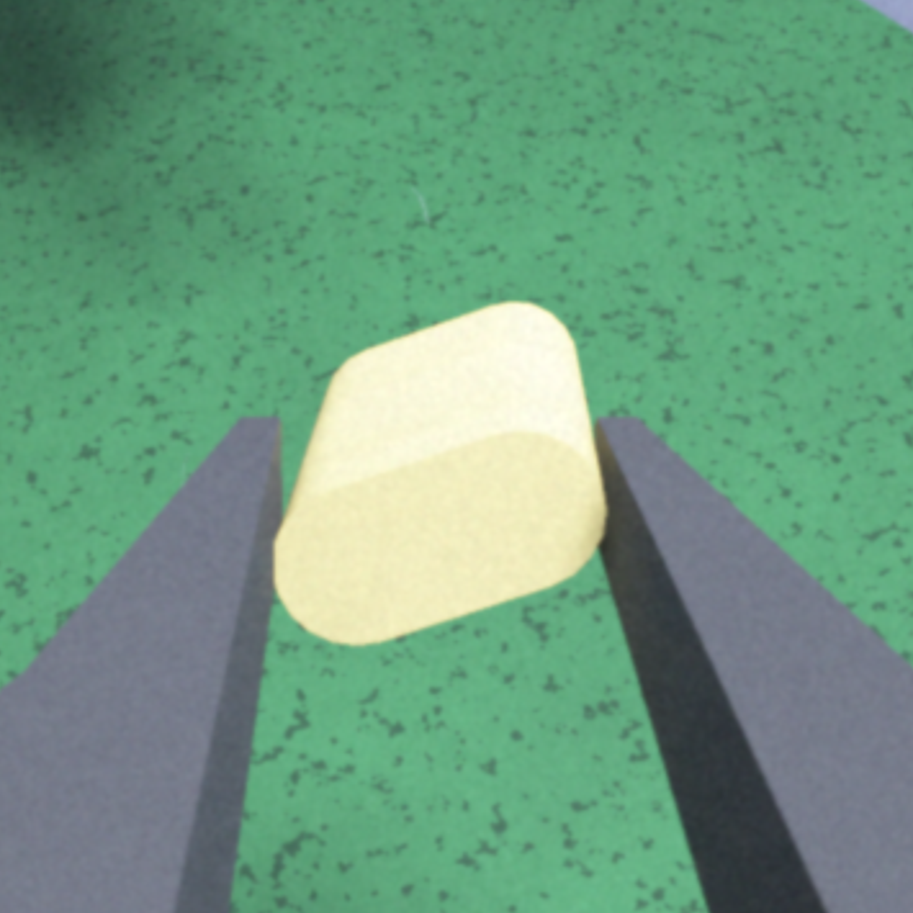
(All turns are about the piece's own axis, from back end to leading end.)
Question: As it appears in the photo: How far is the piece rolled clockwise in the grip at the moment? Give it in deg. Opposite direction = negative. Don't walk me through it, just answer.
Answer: -21
